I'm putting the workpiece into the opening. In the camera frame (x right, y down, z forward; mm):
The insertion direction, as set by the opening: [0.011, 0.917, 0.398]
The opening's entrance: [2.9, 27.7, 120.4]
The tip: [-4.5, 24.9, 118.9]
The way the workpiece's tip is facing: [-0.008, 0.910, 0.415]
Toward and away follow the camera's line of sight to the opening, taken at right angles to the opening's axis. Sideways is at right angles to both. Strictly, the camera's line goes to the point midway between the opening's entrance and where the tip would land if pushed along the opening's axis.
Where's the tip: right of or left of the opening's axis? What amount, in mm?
7.4 mm left
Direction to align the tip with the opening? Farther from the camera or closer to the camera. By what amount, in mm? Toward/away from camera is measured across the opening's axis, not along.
0.2 mm farther
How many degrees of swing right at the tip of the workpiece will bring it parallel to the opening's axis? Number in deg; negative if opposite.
+1
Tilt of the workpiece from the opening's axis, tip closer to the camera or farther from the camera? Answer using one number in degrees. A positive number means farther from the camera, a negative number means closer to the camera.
+1
